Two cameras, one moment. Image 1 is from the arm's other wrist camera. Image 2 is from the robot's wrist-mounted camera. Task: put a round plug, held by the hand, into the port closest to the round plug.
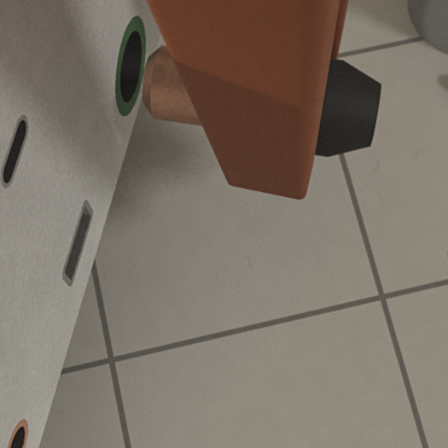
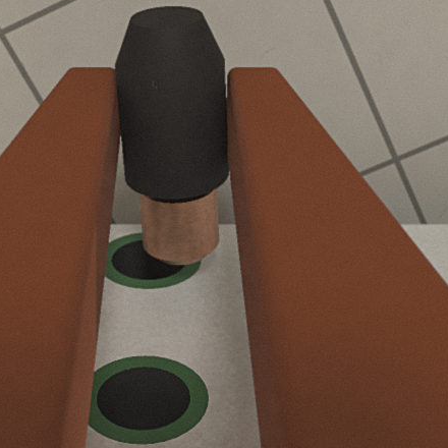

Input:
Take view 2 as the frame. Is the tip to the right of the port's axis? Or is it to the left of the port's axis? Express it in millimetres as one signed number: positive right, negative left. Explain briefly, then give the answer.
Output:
Tip at (181, 250), port at (149, 259)
Gap along the axis ≈ 5.6 mm
Pushed straight in, it lands at (181, 279)
Its miss has a component of 32.4 px right
Scale that way ≈ 5.95 px/mm
Offset = 32.4 / 5.95 = 5.4 mm
Answer: 5.4
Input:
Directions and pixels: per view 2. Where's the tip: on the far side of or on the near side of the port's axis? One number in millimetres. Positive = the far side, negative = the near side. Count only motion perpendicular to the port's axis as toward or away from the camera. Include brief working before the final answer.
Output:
View 2: tip at (181, 250), port at (149, 259)
View 1: tip at (148, 81), port at (131, 67)
Let g be the gap along the axis, d the offset away from view 2's camera, and s the offset to the right in view 2
s ≈ 5.4 mm
In view 2 it looks 1.3 mm out along the axis: 0.84 g + 0.54 d - 0.01 s = 1.3
In view 1 it looks 1.7 mm across the axis (down is positive): 0.49 d + 0.87 s = 1.7
Solving: g = 5.5 mm, d = -6.1 mm
Answer: -6.1
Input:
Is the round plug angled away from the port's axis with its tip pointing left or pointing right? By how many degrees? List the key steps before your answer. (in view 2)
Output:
Tip at (181, 250)
30 mm back along its center line: (170, 78)
If it were straight, that would be at (182, 78)
The difference has a component of 11.8 px left
At about 6.68 px/mm, that's 11.8 / 6.68 = 1.8 mm
Its rear end leans asin(1.8 / 30) = 3° that way, so its tip points right
Answer: 3° right
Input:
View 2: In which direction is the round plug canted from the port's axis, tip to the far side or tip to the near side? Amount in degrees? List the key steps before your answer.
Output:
If it were straight, the round plug would be seen about 58° from end-on
It's seen about 58° from end-on
Its rear end leans 58 - 58 = 0°
Answer: 0°
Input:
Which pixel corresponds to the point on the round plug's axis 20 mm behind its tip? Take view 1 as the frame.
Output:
(262, 98)
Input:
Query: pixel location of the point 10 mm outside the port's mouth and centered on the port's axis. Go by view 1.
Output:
(184, 77)
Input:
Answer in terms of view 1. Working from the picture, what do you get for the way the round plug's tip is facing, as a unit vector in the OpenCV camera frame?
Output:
[-0.99, -0.15, 0.02]
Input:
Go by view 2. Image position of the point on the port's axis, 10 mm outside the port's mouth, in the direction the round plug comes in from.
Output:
(148, 208)
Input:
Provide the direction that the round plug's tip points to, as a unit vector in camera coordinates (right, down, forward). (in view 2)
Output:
[0.06, 0.91, 0.40]
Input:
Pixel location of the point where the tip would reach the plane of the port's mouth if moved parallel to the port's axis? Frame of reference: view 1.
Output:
(116, 74)
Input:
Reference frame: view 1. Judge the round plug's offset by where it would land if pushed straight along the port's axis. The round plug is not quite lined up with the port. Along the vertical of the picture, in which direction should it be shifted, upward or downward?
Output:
Upward
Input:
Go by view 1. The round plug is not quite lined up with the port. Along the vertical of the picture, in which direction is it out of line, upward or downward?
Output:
Downward
